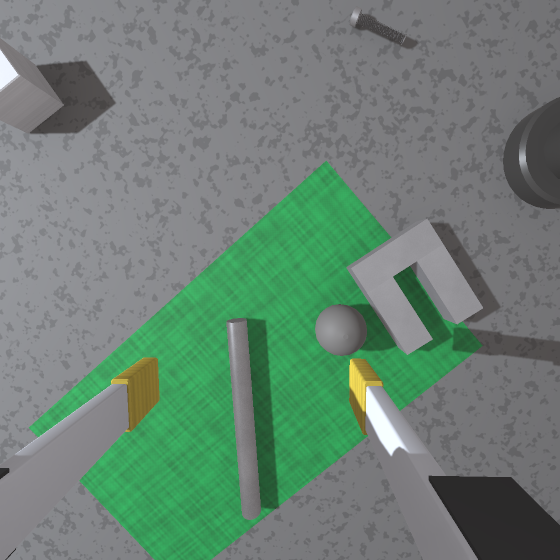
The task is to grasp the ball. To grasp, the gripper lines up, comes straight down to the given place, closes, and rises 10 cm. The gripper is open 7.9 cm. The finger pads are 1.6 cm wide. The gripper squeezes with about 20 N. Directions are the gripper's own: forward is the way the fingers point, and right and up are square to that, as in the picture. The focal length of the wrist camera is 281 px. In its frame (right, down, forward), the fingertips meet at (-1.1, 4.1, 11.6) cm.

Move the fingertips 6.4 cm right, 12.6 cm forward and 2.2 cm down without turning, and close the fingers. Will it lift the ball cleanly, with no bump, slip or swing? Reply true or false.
true

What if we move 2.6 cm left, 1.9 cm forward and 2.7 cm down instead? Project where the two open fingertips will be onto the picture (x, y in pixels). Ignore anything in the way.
(126, 414) and (285, 416)

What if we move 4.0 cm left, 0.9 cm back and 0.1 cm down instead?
(48, 389) and (248, 391)
